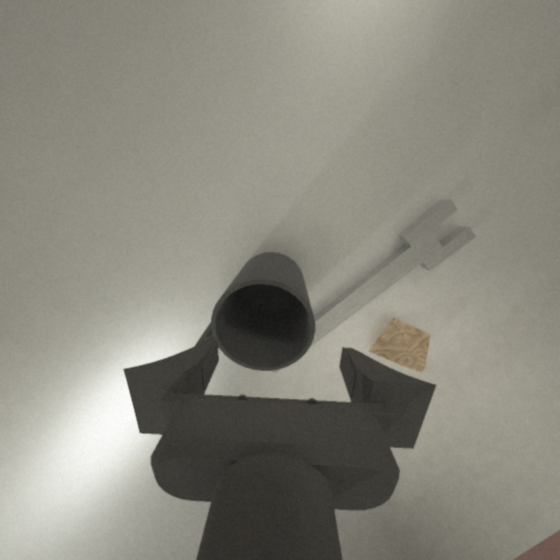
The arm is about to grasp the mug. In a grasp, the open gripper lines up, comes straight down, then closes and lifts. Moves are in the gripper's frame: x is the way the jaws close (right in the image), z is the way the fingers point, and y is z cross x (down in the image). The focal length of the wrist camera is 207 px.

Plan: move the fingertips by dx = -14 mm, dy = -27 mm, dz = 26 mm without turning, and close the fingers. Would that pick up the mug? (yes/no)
yes

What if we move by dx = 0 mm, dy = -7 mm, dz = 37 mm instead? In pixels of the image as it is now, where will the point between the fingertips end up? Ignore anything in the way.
(280, 320)

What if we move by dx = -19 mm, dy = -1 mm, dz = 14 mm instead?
(256, 340)
